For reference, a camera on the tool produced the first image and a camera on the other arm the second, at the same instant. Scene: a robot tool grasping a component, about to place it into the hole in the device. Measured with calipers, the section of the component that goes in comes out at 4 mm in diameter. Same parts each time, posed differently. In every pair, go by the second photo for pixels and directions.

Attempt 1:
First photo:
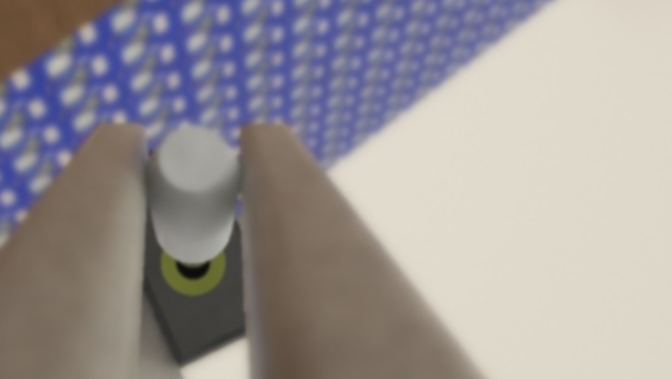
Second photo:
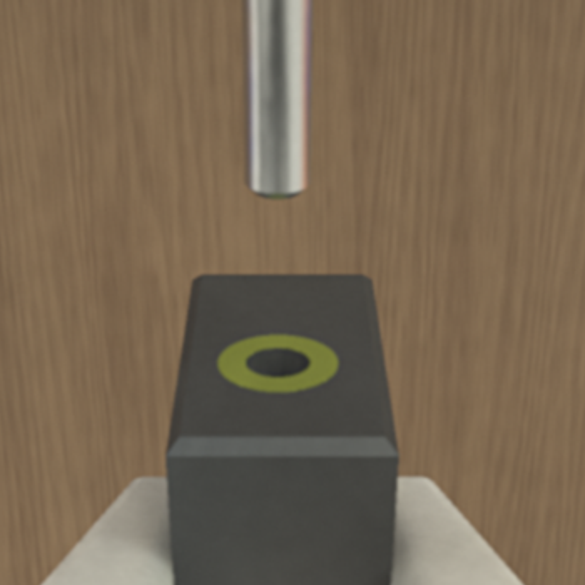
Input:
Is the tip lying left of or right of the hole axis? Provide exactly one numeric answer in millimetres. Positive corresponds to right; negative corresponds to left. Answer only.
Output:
0.0
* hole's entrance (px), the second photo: (277, 362)
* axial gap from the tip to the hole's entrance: 11.6 mm

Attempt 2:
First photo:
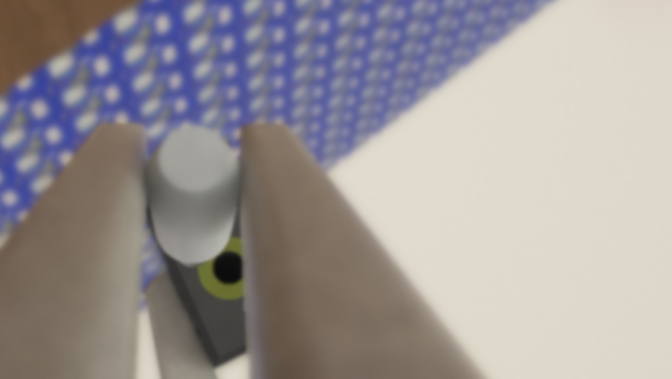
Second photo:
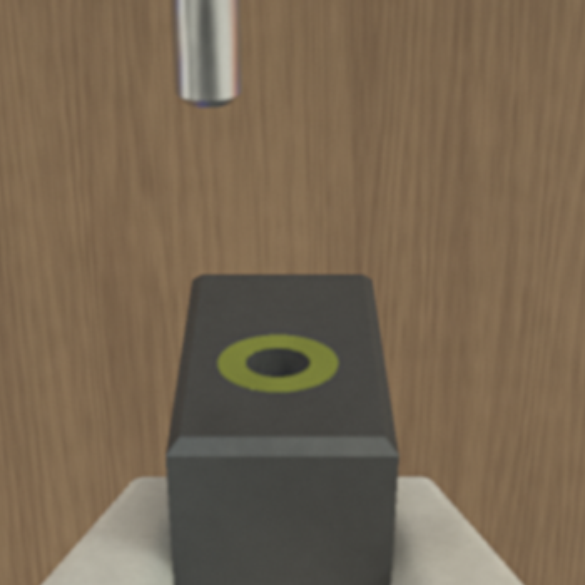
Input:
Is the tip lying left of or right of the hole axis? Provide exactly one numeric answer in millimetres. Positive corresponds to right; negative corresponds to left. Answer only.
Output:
-4.0
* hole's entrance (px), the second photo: (277, 362)
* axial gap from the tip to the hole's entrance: 16.4 mm

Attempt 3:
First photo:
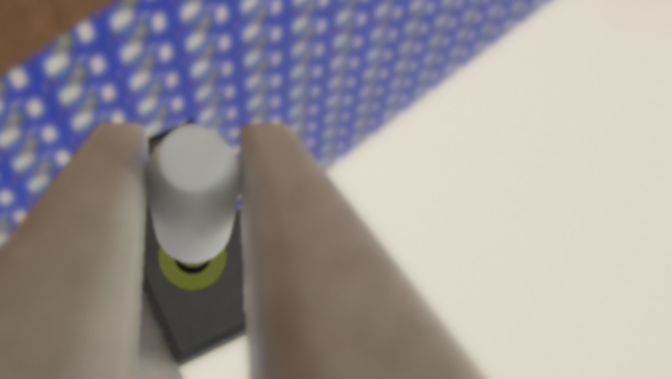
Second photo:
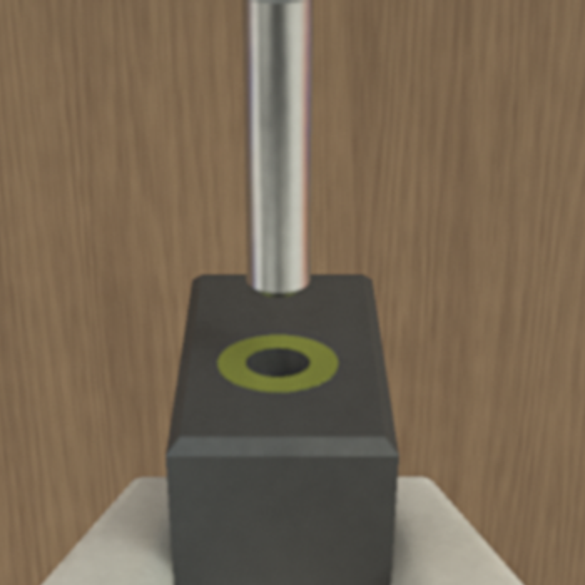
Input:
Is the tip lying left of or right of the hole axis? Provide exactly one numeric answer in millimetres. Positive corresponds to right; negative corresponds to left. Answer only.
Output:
0.0
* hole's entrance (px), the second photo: (277, 362)
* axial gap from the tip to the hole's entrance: 5.3 mm
